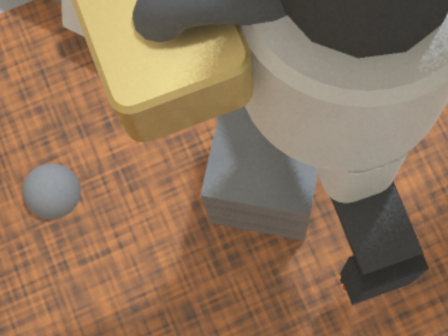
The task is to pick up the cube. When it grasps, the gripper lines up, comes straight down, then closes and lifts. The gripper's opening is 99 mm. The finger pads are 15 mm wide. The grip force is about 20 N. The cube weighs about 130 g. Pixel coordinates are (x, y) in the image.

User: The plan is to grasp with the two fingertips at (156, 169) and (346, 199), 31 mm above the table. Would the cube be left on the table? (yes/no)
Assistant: no
